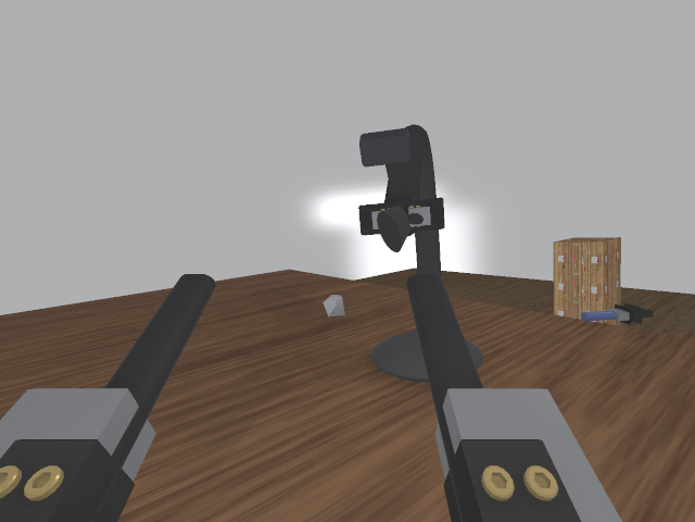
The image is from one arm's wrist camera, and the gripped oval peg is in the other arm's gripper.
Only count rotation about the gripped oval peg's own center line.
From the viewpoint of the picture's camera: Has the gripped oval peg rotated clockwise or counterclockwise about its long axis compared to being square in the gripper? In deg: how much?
Counterclockwise, 20 degrees
